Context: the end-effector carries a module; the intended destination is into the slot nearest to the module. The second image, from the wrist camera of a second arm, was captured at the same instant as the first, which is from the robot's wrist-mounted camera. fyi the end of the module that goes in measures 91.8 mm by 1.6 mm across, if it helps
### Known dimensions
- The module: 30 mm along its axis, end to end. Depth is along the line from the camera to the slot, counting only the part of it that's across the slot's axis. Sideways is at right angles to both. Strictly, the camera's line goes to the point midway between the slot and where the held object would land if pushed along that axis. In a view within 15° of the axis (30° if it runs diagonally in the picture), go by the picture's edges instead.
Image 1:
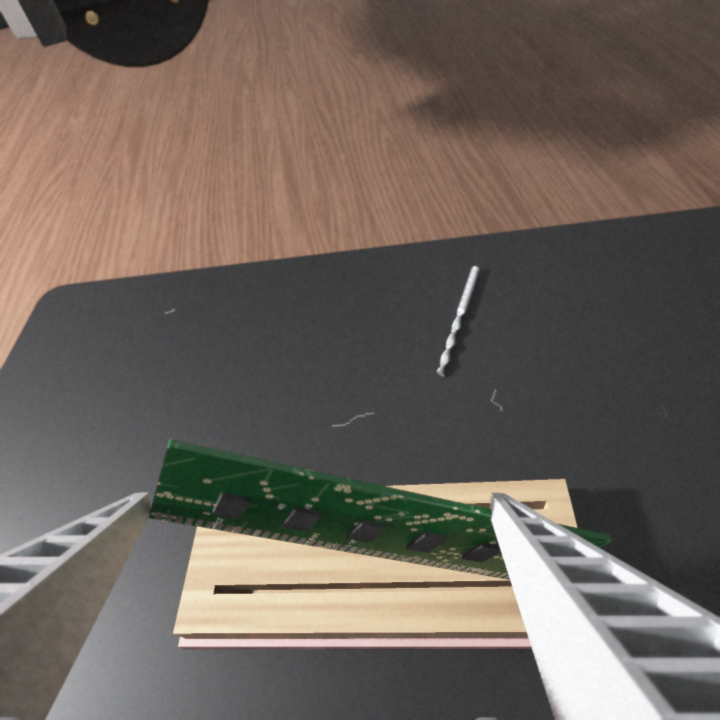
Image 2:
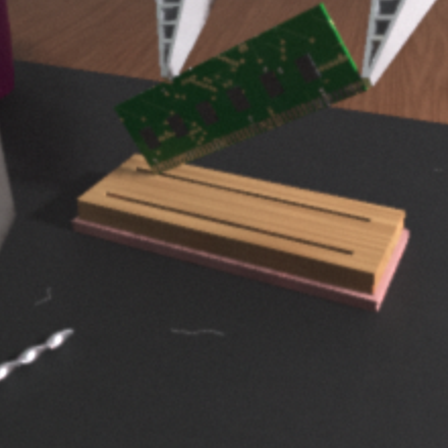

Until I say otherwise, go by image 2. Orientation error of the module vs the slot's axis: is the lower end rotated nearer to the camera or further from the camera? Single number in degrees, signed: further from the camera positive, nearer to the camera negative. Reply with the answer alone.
-11
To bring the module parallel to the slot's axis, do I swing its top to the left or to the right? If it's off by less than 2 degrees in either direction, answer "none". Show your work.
Lower end at [251, 136]
30 mm back along its center line: [207, 61]
If it were straight, that would be at [251, 53]
The difference has a component of 44.4 px to the left
At about 3.03 px/mm, that's 44.4 / 3.03 = 14.7 mm
Its top leans asin(14.7 / 30) = 29° that way, so its lower end points to the right
Final answer: Right
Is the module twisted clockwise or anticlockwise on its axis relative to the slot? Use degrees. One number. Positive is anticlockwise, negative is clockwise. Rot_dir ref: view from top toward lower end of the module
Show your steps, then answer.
Across its lower end, its midline runs from [160, 173] to [360, 92]
Matched to the slot, that would run from [160, 173] to [360, 92]
So it's rolled about 0°
Final answer: 0
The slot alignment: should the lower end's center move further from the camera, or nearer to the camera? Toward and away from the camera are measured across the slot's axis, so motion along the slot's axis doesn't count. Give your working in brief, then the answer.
Image 2: lower end at [251, 136], slot at [245, 192]
Image 1: lower end at [357, 550], slot at [382, 587]
Let g be the gap along the axis, d the offset away from image 2's camera, and s the offset to the right in image 2
s ≈ 2.2 mm
In image 2 it looks 19.1 mm out along the axis: 0.87 g + 0.5 d = 19.1
In image 1 it looks 9.0 mm out along the axis: 0.26 g - 0.96 d - 0.04 s = 9.0
Solving: g = 23.7 mm, d = -3.0 mm
Final answer: Further
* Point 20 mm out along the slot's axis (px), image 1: [373, 564]
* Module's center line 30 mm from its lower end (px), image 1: [420, 497]
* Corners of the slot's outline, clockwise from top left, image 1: [220, 584], [557, 579], [559, 589], [218, 594]
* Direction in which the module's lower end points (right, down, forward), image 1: [-0.40, 0.60, 0.70]
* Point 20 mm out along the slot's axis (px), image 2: [244, 142]
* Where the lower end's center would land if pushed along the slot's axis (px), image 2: [251, 197]
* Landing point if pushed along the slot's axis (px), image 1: [370, 579]
